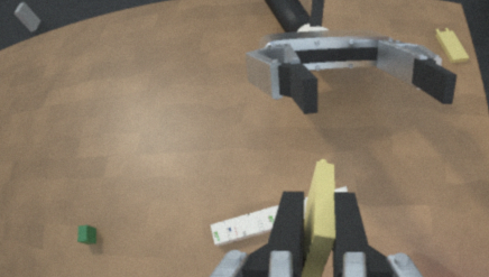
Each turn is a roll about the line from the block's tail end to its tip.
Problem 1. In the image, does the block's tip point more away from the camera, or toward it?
Away

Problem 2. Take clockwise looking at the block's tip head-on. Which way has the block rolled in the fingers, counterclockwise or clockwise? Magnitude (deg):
12° counterclockwise

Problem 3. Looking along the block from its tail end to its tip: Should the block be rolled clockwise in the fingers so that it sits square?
No

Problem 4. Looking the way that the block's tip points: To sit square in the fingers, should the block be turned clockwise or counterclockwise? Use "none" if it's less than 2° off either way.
Counterclockwise
